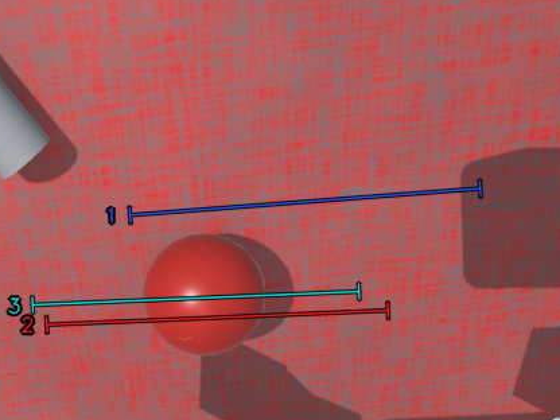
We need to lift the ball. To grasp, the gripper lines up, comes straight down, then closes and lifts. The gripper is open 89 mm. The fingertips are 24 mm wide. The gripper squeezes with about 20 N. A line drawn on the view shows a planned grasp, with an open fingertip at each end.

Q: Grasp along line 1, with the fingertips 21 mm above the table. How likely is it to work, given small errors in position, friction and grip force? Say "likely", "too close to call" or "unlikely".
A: unlikely
